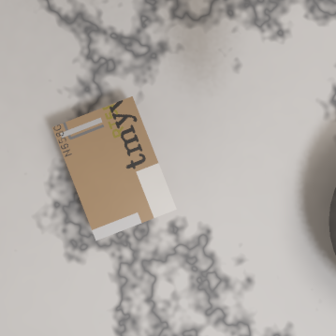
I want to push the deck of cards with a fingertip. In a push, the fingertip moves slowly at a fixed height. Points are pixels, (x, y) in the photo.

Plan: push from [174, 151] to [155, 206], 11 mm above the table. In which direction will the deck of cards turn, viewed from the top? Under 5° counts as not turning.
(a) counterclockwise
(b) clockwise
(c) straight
b
